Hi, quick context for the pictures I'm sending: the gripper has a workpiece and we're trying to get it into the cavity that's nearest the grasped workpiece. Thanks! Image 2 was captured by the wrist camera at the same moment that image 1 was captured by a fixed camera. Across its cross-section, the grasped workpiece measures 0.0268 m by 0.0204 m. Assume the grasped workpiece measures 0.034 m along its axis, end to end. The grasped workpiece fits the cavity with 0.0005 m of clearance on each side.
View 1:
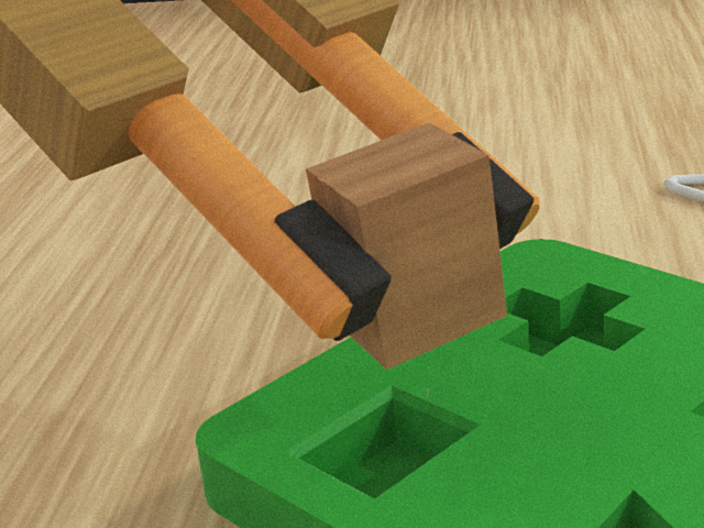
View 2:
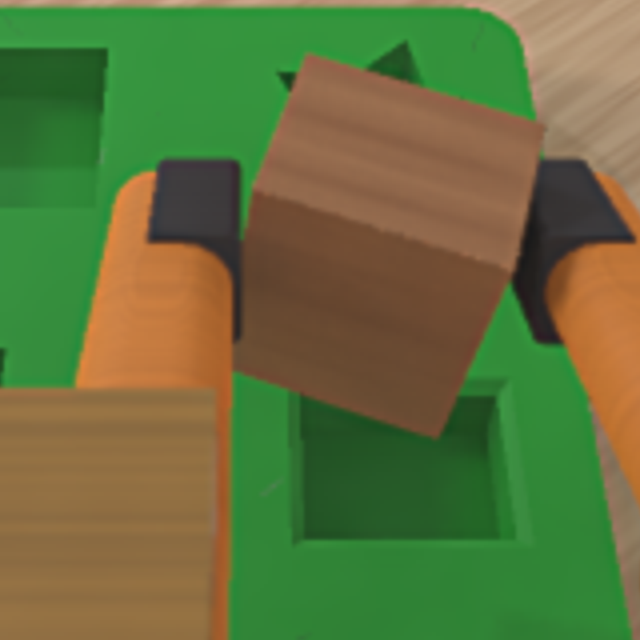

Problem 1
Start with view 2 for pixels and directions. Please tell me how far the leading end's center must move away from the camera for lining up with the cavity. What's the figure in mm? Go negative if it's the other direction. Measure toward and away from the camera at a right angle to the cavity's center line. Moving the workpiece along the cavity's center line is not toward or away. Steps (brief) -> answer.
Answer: View 2: leading end at (349, 334), cavity at (405, 459)
View 1: leading end at (420, 320), cavity at (383, 438)
Let g be the gap along the axis, d the offset away from view 2's camera, and s the offset to the right in view 2
s ≈ -9.5 mm
In view 2 it looks 13.1 mm out along the axis: 0.47 g + 0.88 d + 0.05 s = 13.1
In view 1 it looks 22.1 mm out along the axis: 0.83 g - 0.48 d - 0.3 s = 22.1
Solving: g = 24.5 mm, d = 2.3 mm
Final answer: -2.3

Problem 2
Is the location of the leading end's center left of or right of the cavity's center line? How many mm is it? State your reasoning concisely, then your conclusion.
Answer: Leading end at (349, 334), cavity at (405, 459)
Gap along the axis ≈ 24.6 mm
Pushed straight in, it lands at (338, 431)
Its miss has a component of 70.8 px left
Scale that way ≈ 7.44 px/mm
Offset = 70.8 / 7.44 = 9.5 mm
Final answer: left, 9.5 mm

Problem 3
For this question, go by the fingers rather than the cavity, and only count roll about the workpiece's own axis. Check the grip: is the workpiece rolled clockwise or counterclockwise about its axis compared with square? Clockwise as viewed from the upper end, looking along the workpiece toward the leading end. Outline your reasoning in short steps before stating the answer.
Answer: Across its leading end, its midline runs from (245, 300) to (455, 368)
Square in the fingers, that would run from (240, 328) to (456, 340)
So it's rolled about 17° clockwise
Final answer: clockwise

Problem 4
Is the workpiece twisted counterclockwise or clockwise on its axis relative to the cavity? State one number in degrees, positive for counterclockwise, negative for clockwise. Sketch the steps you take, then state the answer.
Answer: Across its leading end, its midline runs from (245, 300) to (455, 368)
Matched to the cavity, that would run from (240, 328) to (456, 340)
So it's rolled about 17° clockwise
Final answer: -17

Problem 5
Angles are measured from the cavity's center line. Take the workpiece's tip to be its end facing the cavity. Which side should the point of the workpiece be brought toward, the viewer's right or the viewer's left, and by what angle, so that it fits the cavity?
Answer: The viewer's right, 6°

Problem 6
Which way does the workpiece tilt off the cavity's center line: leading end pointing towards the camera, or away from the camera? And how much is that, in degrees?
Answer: towards, 1°
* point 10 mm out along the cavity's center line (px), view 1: (379, 396)
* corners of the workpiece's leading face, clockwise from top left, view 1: (336, 323), (450, 274), (507, 316), (386, 370)
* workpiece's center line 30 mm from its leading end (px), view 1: (399, 183)
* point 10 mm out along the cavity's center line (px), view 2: (412, 422)
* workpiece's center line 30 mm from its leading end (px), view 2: (396, 182)
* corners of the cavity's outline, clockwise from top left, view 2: (300, 389), (499, 389), (519, 534), (304, 534)
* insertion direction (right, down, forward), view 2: [0.00, 0.64, 0.77]
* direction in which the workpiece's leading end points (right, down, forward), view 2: [-0.10, 0.64, 0.77]
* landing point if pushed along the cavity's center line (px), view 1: (427, 425)
